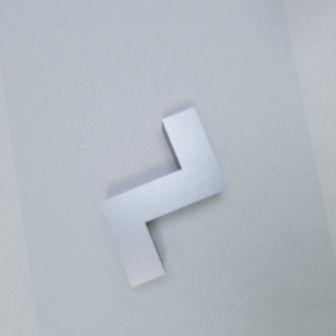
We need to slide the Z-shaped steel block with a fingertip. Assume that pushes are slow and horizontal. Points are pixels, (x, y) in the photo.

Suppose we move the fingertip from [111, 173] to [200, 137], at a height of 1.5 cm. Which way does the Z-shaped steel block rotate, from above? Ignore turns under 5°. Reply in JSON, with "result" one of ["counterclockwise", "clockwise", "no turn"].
{"result": "clockwise"}
